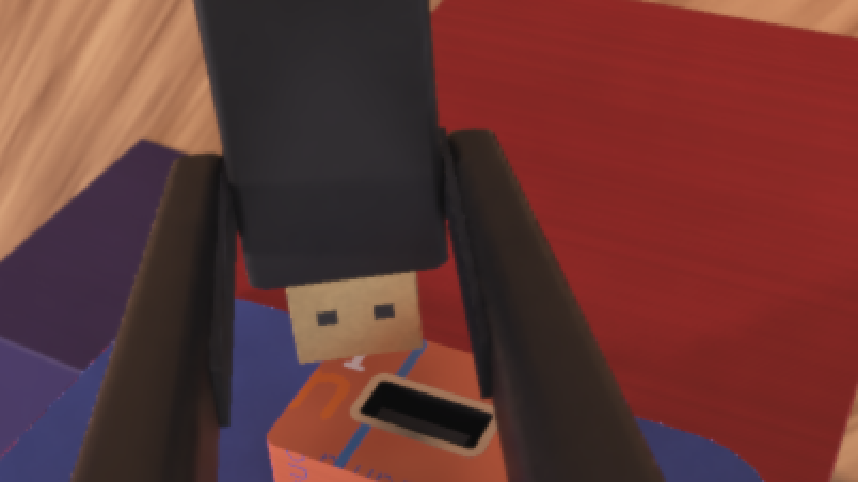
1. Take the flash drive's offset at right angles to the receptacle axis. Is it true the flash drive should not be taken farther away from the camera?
Yes
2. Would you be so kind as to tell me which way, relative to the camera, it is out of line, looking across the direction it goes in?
Away from the camera
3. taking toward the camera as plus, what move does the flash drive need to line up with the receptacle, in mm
+4 mm
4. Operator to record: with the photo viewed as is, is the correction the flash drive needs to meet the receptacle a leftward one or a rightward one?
Rightward
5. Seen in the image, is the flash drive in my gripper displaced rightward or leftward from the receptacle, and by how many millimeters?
Leftward, 6 mm
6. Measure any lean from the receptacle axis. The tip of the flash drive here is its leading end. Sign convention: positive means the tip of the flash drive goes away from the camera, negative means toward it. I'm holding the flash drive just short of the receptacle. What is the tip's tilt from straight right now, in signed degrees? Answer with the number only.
2.7
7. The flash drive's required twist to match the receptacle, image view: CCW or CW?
CW
